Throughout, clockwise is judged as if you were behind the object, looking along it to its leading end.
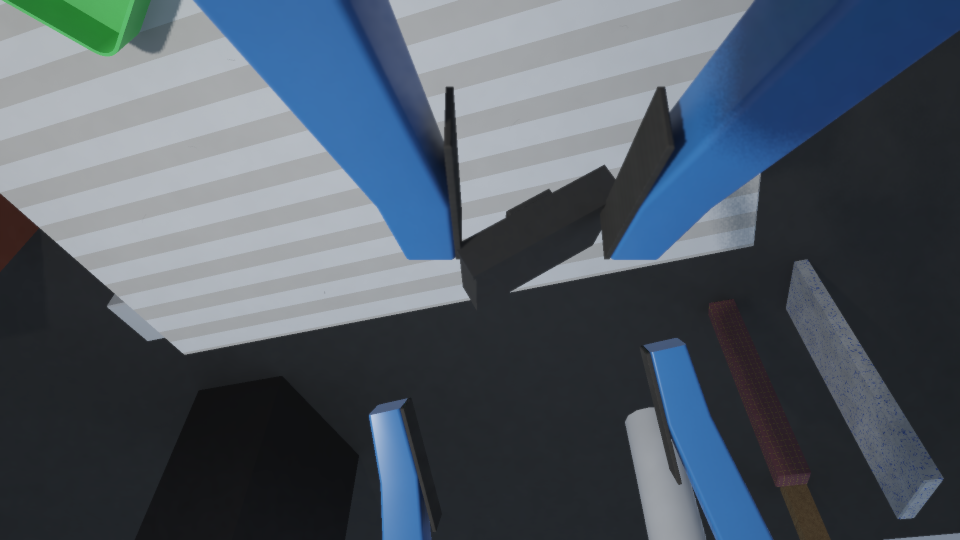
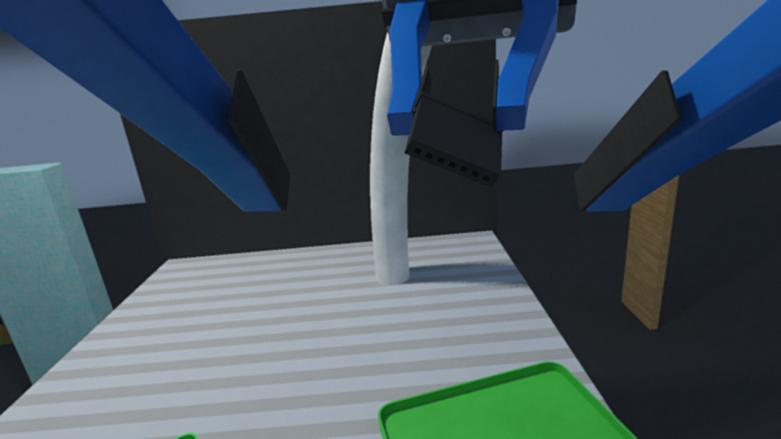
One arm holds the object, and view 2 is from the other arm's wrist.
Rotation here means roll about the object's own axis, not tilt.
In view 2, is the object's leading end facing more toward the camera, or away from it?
toward
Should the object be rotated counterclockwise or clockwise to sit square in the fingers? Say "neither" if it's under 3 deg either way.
clockwise
